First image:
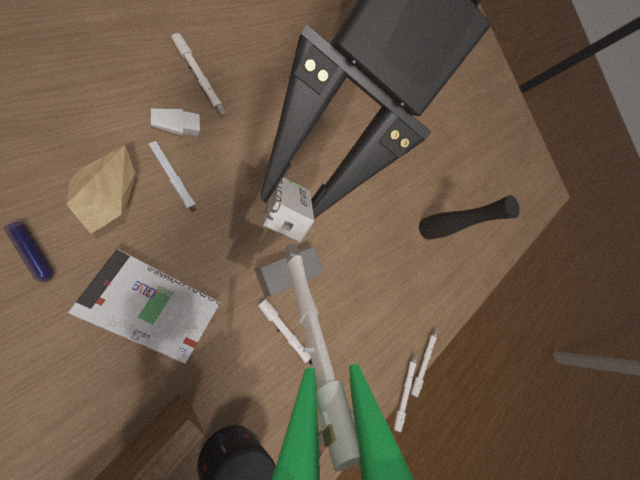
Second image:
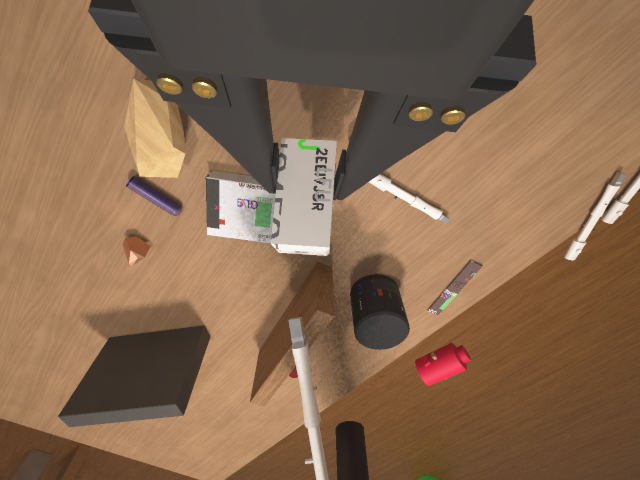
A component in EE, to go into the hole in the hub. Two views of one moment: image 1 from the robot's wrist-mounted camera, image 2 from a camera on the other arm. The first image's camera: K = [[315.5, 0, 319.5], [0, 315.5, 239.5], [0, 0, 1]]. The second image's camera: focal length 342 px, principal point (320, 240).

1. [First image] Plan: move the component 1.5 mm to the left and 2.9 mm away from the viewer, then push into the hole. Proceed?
No. Swing the component's rear end 10° to the left and 11° toward the viewer, pivoting on its leading end. Twist it 6° clockwise, as seen from its rear end. Then make that move, and slide it straight in.

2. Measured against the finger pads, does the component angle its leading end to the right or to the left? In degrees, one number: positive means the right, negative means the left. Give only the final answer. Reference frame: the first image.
-11

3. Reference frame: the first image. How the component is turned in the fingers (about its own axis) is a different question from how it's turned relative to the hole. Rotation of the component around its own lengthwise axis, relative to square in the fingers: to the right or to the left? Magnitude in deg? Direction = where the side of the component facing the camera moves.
Can't tell exactly from this view: probably between 24° right and 56° right. I'd look again from closer, or from another side.
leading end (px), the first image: (290, 247)
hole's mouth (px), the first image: (287, 226)
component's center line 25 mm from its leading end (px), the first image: (300, 286)
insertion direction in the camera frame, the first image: [-0.08, -0.50, 0.86]
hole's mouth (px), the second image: (301, 252)
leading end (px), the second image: (295, 318)
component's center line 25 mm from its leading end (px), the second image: (305, 381)
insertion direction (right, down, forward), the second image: [0.07, -0.98, 0.19]
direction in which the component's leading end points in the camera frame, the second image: [-0.18, -0.98, 0.11]
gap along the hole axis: 27.8 mm
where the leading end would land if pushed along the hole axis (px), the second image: (300, 251)
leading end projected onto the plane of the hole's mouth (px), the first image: (290, 221)
